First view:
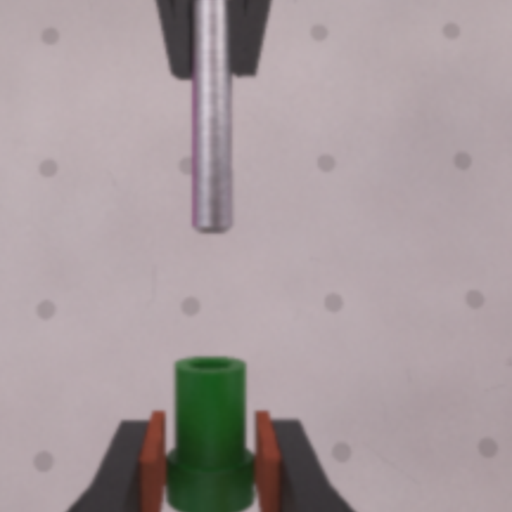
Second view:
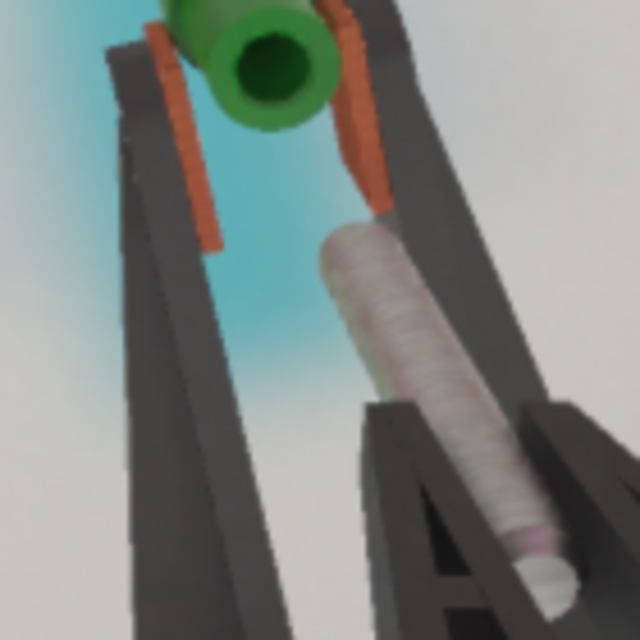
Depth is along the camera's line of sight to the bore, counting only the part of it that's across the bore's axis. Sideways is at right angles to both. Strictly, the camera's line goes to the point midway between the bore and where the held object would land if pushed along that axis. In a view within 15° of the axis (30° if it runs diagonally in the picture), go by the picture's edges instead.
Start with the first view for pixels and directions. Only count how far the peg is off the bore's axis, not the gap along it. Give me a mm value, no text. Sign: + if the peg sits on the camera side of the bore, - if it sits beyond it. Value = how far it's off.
7.1
